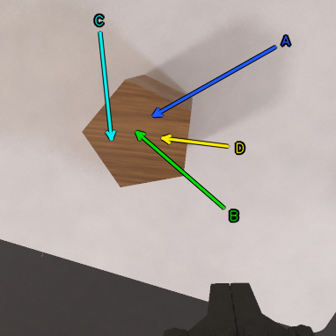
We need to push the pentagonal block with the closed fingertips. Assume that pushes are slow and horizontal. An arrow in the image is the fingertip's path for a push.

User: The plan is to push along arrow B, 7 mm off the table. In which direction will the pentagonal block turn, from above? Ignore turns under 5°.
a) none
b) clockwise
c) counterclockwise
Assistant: b
